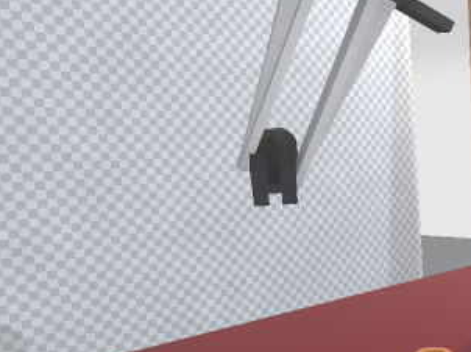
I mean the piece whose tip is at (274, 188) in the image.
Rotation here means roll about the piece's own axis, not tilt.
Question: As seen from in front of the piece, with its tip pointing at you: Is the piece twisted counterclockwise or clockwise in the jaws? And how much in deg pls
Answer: Counterclockwise, 28.4°
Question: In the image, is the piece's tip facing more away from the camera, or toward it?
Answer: Toward
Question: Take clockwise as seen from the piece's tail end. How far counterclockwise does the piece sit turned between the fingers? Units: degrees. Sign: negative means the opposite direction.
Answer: -28.4
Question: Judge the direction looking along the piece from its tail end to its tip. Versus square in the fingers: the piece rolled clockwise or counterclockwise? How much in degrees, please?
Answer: Clockwise, 28.4°
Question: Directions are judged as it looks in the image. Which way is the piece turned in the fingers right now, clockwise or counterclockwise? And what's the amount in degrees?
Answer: Counterclockwise, 28.4°
